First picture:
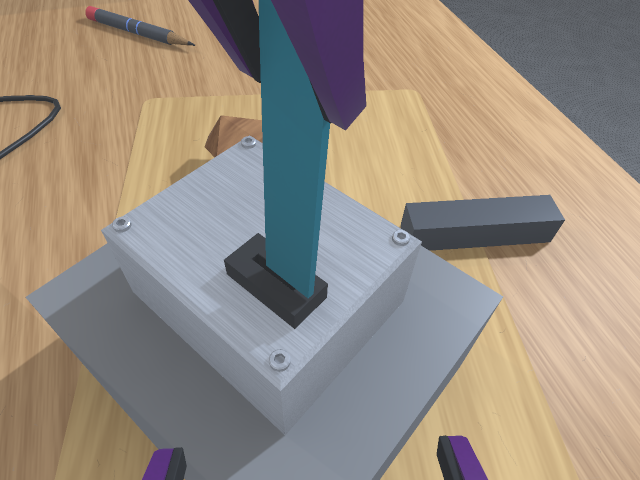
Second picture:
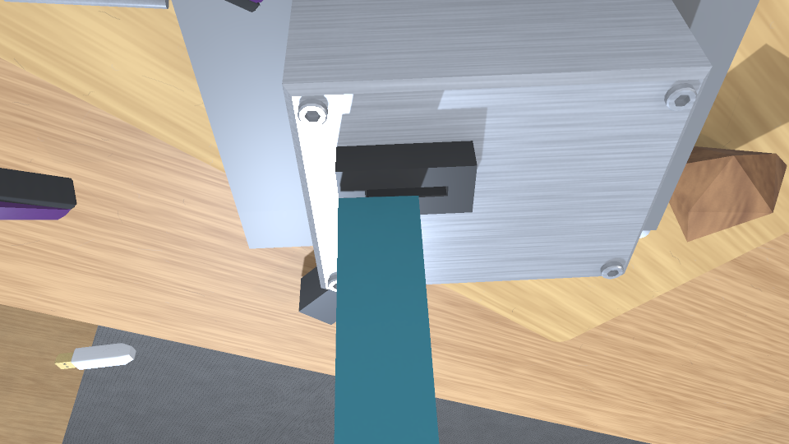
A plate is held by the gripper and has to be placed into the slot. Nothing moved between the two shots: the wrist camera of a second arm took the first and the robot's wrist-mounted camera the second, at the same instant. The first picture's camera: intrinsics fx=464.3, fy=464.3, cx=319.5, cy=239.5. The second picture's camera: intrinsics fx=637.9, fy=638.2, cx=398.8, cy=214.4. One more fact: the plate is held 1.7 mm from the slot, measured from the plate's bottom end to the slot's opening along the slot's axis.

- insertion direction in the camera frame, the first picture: [-0.03, 0.63, 0.77]
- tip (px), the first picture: (289, 279)
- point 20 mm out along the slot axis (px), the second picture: (412, 268)

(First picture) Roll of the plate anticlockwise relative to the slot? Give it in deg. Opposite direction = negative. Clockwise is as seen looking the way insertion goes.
-1
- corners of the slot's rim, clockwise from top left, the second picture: (365, 190), (447, 186), (446, 195), (366, 199)
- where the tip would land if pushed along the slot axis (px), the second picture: (378, 193)
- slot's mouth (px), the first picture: (275, 271)
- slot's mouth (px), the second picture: (406, 193)
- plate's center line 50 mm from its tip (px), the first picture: (293, 137)

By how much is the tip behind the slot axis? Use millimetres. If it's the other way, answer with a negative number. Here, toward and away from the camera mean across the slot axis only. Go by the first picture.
-4.5

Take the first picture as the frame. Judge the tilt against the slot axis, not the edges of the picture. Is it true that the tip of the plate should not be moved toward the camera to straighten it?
Yes
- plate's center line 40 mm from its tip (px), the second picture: (384, 377)
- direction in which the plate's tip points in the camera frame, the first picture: [-0.07, 0.67, 0.74]
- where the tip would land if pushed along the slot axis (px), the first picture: (289, 283)
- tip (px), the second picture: (378, 199)
